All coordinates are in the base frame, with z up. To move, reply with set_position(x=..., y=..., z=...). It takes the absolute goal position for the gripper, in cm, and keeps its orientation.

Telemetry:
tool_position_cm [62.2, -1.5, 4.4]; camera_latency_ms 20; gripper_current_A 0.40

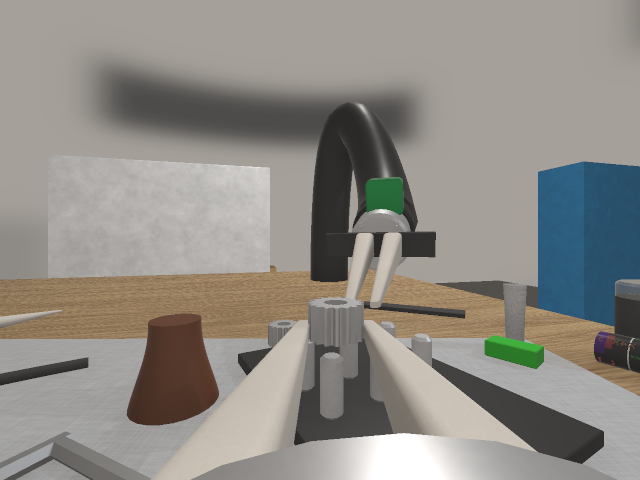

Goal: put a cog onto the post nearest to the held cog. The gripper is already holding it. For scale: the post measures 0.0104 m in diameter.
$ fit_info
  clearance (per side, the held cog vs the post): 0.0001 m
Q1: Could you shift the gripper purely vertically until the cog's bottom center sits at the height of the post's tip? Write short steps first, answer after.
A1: Now at [62.2, -1.5, 4.4]
Move by [0.0, 0.0, -0.7]
x: 62.2 + 0.0 = 62.2
y: -1.5 + 0.0 = -1.5
z: 4.4 - 0.7 = 3.7
Answer: set_position(x=62.2, y=-1.5, z=3.7)
